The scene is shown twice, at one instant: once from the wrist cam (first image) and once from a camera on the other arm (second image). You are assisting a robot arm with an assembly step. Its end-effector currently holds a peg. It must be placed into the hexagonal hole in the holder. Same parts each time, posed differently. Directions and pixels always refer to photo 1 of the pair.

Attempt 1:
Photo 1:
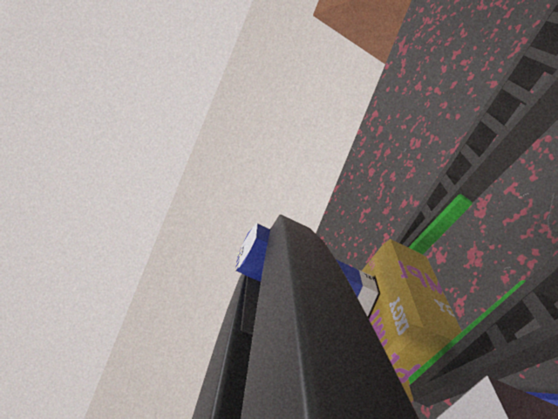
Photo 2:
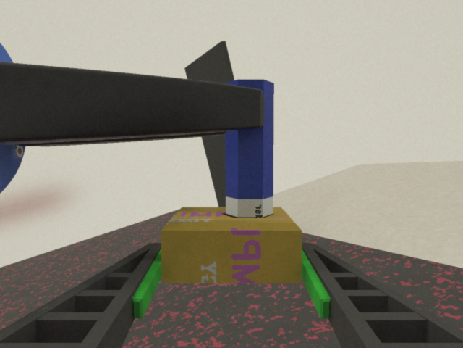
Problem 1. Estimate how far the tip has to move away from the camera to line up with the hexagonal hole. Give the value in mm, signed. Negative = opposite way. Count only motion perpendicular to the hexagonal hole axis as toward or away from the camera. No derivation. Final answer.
-0.3

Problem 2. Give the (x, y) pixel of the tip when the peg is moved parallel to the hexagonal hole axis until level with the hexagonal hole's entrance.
[364, 299]

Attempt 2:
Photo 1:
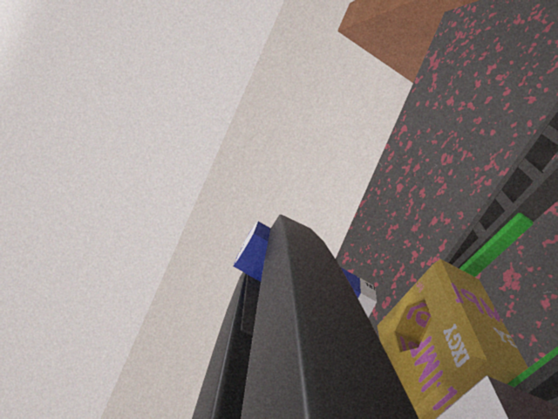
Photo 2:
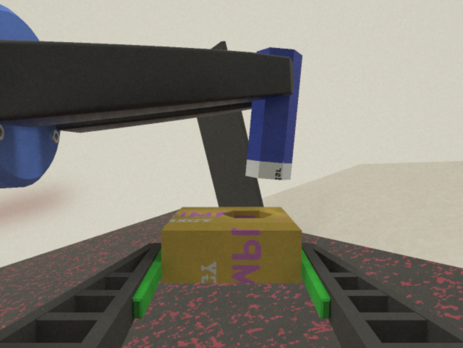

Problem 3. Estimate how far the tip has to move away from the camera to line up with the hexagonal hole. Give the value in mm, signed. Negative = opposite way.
-9.3

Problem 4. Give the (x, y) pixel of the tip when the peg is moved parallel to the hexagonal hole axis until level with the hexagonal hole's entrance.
[393, 323]
